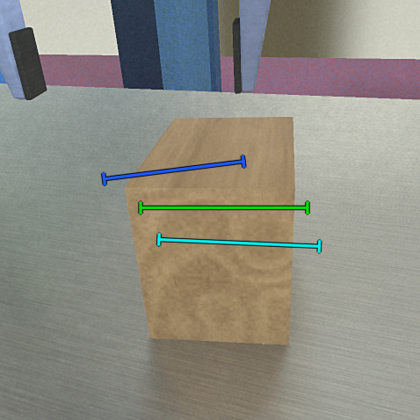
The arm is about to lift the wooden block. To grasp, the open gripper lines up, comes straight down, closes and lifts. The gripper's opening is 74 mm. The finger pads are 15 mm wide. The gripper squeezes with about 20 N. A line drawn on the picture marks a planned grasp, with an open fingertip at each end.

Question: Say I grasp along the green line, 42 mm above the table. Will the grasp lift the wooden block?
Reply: Yes
